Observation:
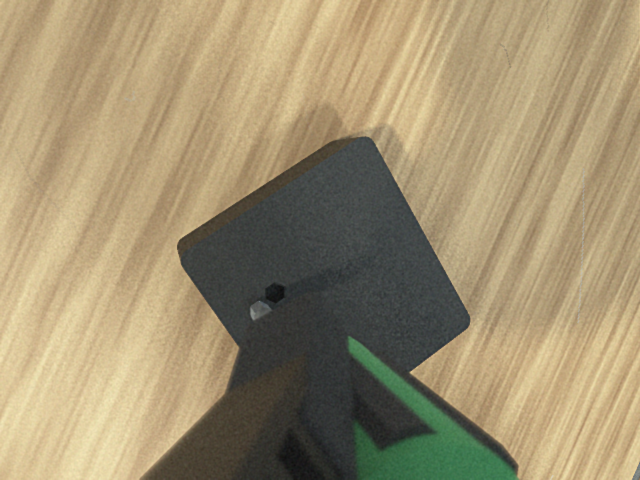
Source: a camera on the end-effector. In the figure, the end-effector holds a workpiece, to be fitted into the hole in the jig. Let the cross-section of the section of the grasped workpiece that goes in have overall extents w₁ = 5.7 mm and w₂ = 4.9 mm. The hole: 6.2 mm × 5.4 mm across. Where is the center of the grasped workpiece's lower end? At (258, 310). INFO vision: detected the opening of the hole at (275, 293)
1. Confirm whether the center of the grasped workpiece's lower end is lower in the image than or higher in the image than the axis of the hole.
Lower
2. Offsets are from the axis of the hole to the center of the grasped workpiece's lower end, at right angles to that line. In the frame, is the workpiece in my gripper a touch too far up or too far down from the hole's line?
down
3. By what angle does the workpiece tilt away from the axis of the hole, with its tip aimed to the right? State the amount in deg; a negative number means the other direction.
1
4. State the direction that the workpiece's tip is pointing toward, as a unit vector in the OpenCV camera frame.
[-0.26, -0.09, 0.96]
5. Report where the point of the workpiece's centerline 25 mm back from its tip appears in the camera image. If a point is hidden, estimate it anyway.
(274, 332)
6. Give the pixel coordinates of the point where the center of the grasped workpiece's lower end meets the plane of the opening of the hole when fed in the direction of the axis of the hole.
(256, 306)
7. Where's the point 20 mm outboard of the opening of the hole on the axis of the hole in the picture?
(291, 310)
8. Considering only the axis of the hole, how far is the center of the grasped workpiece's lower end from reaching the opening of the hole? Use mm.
4 mm
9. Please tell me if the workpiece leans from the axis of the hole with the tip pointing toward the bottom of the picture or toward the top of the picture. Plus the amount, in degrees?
2° down
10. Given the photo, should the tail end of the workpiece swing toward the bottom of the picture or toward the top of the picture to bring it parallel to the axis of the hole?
Down
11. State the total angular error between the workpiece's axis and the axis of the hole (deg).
3
